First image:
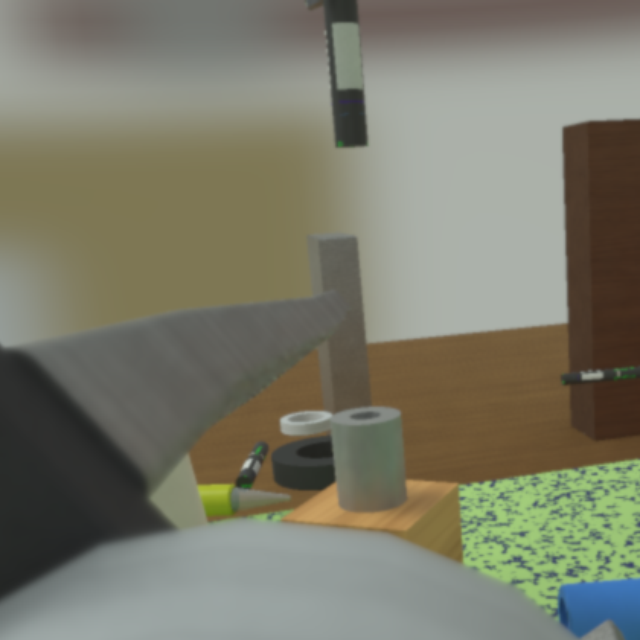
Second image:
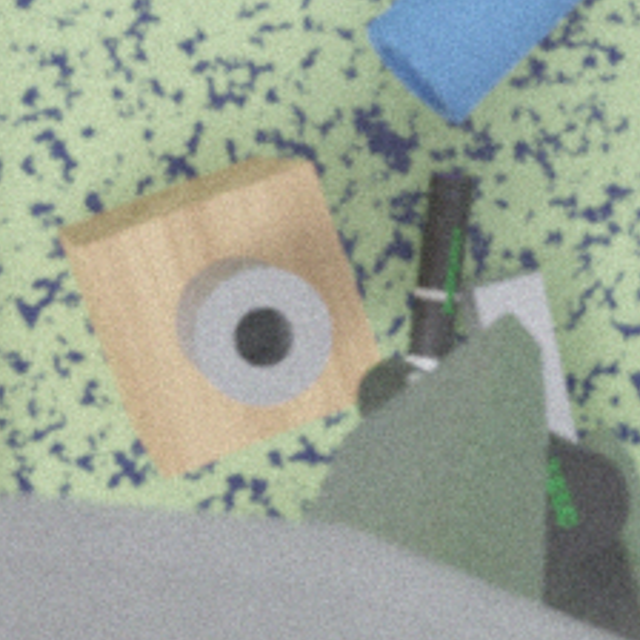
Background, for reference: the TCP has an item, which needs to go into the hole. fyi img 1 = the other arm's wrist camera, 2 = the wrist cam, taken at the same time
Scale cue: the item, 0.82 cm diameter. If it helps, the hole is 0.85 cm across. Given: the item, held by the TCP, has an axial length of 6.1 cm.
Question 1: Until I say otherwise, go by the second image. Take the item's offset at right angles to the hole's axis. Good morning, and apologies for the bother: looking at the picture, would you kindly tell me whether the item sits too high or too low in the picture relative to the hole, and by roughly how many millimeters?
Too high, by 1 mm

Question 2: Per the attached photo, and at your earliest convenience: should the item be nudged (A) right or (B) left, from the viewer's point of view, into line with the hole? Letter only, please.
B
